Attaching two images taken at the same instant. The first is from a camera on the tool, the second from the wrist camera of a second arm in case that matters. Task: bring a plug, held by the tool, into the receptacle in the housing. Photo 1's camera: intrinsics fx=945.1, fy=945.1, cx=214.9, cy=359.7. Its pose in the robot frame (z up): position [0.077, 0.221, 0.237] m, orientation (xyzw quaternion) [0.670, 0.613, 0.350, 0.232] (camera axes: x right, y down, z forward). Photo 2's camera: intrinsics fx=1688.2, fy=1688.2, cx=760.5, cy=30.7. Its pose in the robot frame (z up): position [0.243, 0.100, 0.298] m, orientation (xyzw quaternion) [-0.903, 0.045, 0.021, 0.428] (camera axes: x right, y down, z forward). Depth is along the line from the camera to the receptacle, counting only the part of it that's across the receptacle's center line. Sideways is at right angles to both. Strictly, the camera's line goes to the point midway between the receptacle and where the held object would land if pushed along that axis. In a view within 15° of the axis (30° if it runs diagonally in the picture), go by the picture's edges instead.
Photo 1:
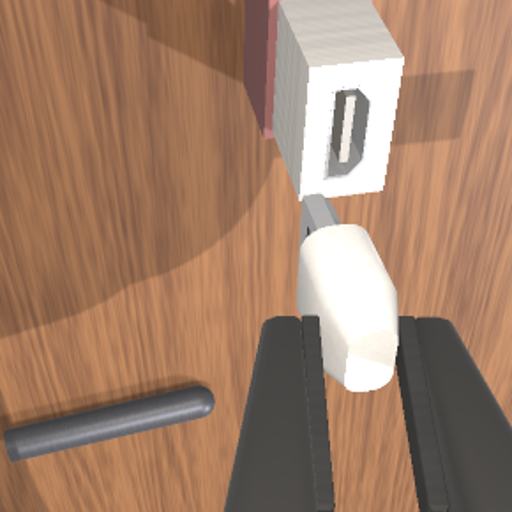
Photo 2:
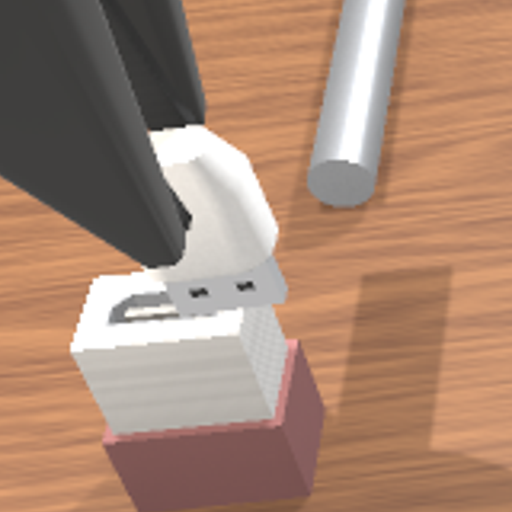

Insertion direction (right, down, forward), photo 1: [-0.18, -0.74, 0.65]
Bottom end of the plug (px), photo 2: (236, 298)
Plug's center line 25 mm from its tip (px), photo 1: (365, 348)

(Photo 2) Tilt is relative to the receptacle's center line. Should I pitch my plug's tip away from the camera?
Yes.

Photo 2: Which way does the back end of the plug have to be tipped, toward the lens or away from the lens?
Toward the lens

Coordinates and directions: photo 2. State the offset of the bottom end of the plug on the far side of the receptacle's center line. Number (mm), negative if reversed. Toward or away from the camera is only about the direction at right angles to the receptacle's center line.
-10.6

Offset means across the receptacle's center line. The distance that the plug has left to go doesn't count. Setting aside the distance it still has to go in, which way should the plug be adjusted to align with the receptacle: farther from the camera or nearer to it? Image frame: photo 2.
Farther

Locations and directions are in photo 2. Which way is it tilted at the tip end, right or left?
right
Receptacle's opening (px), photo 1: (348, 133)
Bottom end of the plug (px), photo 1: (314, 231)
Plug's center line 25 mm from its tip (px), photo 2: (169, 162)
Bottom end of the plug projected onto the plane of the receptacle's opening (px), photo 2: (248, 327)
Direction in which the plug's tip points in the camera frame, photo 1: [-0.19, -0.70, 0.69]
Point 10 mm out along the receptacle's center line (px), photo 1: (368, 176)
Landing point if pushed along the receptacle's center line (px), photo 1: (304, 206)
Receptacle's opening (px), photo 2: (164, 305)
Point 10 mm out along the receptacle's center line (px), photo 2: (141, 255)
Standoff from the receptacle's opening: 5.9 mm

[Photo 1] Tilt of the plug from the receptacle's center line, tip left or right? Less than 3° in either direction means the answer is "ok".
ok

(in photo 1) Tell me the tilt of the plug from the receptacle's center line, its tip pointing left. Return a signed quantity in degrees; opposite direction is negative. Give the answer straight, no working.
2
